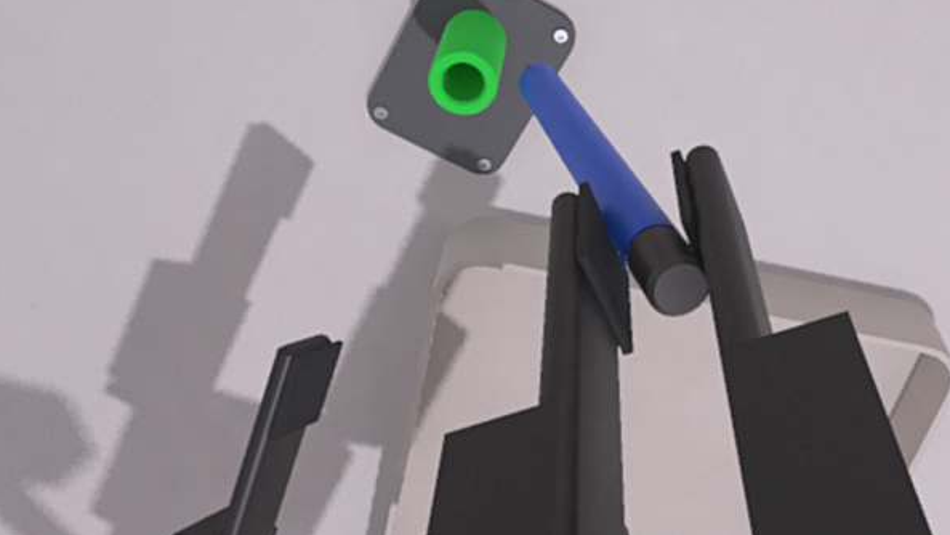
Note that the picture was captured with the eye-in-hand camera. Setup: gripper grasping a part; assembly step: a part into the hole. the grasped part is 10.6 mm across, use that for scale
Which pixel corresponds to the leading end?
(527, 67)

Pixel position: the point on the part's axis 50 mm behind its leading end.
(566, 123)

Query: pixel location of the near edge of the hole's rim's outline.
(466, 64)

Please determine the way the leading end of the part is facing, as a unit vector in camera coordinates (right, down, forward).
[-0.22, -0.37, 0.90]

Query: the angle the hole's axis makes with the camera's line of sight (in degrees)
24°

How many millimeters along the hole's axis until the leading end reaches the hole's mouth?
0.3 mm

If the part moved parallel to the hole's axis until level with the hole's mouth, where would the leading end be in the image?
(527, 66)

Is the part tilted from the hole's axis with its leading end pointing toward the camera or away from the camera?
away

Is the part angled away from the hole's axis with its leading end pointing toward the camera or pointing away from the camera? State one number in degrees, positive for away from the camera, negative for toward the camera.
10

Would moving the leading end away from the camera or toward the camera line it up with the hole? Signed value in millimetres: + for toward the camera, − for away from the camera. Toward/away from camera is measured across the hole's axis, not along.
-9.1

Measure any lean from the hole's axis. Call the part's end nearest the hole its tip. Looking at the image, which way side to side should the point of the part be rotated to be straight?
Right

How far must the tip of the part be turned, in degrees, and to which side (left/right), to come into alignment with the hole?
11 degrees, right
